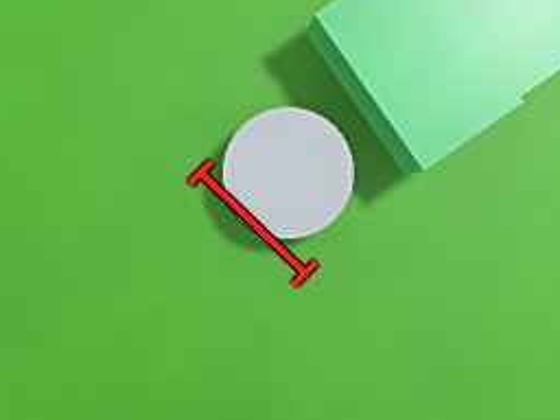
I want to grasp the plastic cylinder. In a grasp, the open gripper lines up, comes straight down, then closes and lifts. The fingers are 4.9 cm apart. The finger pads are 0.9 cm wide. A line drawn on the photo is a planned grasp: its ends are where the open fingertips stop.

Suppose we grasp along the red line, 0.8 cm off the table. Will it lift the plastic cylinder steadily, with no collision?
No.
